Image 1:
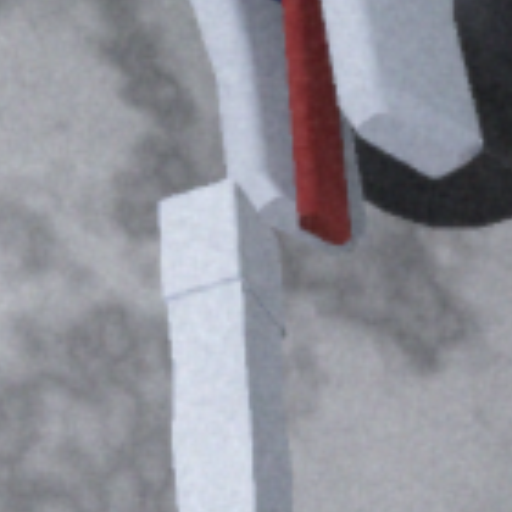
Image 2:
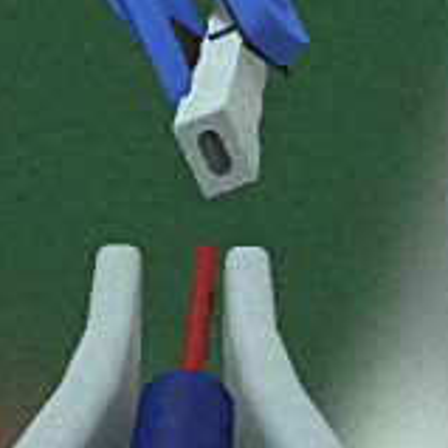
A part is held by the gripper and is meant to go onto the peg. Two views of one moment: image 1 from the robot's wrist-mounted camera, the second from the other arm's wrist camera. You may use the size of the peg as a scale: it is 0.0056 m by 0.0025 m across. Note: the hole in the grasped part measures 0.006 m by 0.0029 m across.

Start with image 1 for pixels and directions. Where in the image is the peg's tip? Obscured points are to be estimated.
(324,229)
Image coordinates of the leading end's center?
(219,219)
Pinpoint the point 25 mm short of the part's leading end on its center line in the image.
(234,484)
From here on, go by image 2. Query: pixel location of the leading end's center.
(215,153)
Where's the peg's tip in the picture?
(207,263)
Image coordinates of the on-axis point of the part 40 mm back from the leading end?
(236,52)
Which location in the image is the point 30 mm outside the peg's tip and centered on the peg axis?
(221,161)
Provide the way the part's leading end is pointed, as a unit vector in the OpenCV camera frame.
[-0.01, 0.40, -0.92]
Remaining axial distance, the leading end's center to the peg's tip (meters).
0.0048 m
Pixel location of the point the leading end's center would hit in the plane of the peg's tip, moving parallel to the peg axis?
(212,170)
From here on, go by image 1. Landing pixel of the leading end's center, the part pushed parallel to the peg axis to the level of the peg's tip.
(218,175)
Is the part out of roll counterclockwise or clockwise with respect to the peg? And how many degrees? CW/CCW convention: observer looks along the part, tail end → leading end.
clockwise, 25.3 degrees
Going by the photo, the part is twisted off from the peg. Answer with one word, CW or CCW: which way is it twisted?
CW
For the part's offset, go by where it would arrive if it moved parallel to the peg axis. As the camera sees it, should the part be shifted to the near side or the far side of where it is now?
the far side
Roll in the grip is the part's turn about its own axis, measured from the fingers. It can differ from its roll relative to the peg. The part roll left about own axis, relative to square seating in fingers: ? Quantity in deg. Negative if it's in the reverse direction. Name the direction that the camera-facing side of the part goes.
+21.9
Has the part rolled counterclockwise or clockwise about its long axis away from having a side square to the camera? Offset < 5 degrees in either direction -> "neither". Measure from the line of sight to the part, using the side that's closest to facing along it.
counterclockwise
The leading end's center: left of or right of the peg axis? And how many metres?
left, 0.0089 m
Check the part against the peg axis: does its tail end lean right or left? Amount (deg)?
right, 0.7 degrees
